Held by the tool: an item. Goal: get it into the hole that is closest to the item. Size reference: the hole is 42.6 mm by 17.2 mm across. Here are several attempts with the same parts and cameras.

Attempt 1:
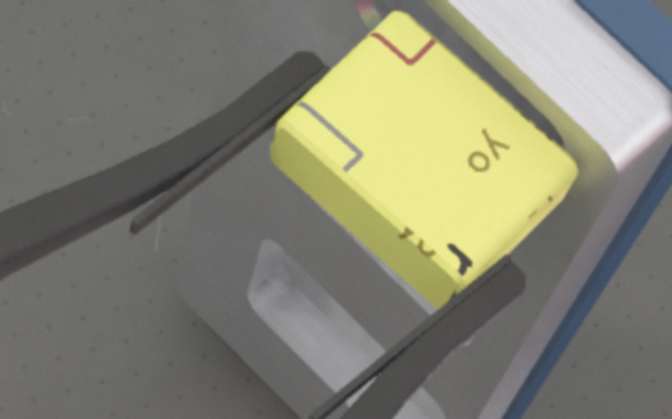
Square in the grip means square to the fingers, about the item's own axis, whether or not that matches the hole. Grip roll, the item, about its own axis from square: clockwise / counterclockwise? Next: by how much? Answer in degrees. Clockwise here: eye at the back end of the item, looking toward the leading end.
0 degrees

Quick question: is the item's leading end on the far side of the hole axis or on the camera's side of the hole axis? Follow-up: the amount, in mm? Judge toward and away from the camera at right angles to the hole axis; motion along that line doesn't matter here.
camera's side, 2 mm

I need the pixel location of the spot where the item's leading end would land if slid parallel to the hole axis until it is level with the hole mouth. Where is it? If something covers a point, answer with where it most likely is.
(486, 98)

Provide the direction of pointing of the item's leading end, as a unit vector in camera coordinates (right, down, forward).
[0.70, -0.68, 0.21]

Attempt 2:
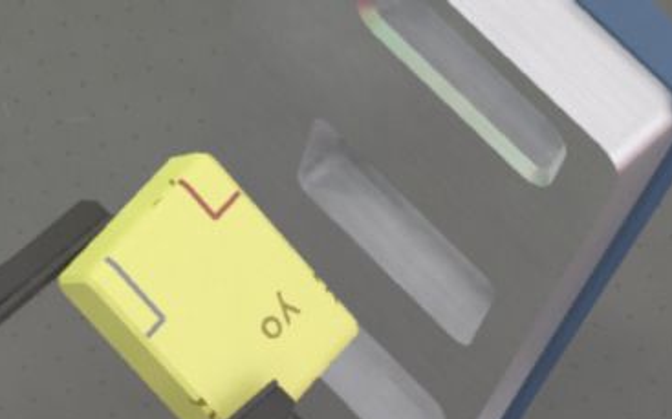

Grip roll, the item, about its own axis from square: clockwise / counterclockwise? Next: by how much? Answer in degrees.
clockwise, 27 degrees

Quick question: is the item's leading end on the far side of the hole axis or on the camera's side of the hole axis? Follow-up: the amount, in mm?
far side, 3 mm

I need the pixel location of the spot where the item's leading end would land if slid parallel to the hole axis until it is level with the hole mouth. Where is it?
(453, 82)

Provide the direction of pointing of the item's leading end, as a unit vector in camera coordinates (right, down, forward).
[0.67, -0.72, 0.18]

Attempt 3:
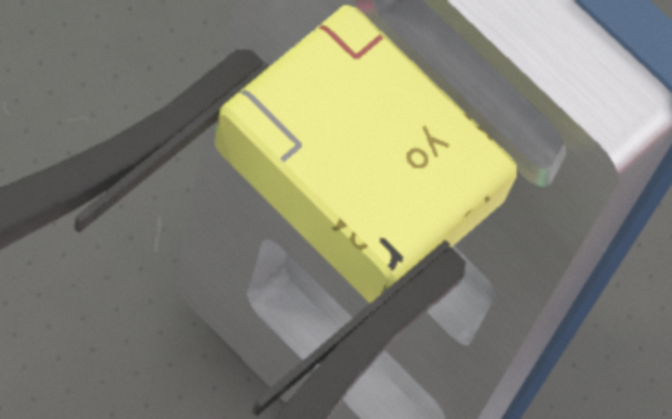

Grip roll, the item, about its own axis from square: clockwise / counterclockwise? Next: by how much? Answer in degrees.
0 degrees

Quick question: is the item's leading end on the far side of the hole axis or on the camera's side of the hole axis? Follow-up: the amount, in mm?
0 mm

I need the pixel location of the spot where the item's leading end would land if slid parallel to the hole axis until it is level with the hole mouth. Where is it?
(458, 74)

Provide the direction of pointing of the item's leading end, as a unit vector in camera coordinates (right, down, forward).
[0.75, -0.64, 0.19]
